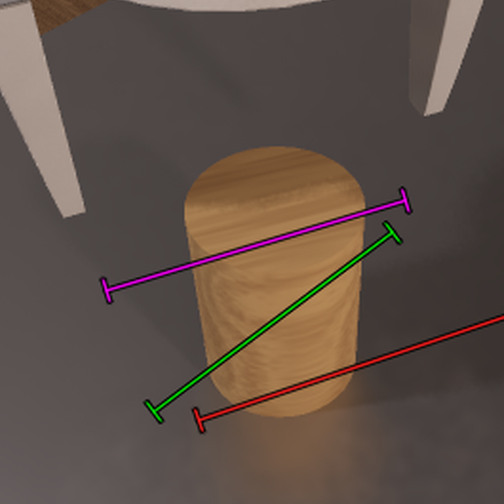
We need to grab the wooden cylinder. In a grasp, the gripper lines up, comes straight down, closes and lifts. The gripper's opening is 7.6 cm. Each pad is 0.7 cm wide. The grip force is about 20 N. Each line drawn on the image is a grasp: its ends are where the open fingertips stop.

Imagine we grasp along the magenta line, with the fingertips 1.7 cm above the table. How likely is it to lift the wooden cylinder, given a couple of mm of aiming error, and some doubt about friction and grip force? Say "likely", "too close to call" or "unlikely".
unlikely
